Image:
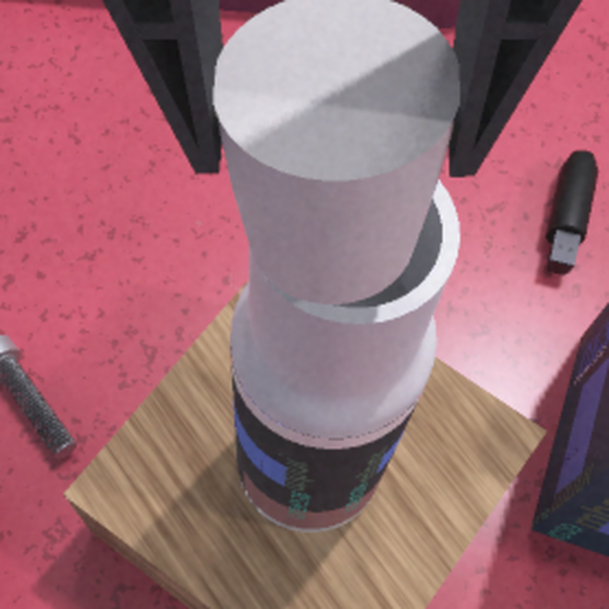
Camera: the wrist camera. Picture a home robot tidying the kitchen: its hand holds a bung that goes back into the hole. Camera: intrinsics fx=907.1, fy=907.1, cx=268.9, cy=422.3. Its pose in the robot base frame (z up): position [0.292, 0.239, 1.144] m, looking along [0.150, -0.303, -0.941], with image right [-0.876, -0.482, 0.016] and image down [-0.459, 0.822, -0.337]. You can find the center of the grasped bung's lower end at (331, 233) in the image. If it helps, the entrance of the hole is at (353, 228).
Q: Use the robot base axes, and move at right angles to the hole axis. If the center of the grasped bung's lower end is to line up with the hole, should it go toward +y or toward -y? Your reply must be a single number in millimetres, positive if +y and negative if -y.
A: -7
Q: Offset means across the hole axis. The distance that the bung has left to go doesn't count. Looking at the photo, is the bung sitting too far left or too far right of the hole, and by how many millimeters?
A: Too far left, 3 mm
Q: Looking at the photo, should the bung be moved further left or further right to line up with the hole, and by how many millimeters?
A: Further right, 3 mm
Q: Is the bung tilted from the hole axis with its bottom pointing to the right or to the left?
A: Right
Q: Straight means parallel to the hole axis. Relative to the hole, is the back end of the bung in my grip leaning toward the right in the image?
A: No
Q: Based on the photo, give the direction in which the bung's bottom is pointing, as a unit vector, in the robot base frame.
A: [-0.09, 0.04, -0.99]
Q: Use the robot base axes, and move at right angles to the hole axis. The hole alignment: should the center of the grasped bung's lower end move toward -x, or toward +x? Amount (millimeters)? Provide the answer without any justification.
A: 1 mm -x
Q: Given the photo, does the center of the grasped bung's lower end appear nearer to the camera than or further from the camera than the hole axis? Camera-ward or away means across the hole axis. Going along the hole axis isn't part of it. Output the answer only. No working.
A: Nearer
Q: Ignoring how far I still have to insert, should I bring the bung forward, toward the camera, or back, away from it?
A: I should bring it back.
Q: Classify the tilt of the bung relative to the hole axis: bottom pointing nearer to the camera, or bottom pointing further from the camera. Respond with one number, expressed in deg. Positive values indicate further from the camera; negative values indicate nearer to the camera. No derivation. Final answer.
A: -4
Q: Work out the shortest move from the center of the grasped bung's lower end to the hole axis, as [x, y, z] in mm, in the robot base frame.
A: [-0.5, -7.4, 0.0]
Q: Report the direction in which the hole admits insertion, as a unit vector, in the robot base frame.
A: [0.00, 0.00, -1.00]
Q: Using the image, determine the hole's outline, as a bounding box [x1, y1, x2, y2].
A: [265, 153, 442, 307]
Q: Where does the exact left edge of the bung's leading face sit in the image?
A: (250, 224)
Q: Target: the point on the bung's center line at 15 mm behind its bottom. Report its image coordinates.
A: (334, 156)
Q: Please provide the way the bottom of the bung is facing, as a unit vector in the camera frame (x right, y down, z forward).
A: [0.05, 0.41, 0.91]
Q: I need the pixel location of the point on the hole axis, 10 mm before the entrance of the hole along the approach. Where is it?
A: (361, 187)
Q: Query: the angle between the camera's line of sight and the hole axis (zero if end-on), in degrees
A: 32
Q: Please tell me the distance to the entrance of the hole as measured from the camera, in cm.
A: 13.3 cm
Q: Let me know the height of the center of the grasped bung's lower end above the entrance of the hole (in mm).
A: 9
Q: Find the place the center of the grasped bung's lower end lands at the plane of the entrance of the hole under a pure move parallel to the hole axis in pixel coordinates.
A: (326, 266)
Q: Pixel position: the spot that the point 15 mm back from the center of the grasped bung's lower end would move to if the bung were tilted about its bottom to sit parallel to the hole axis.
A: (342, 164)
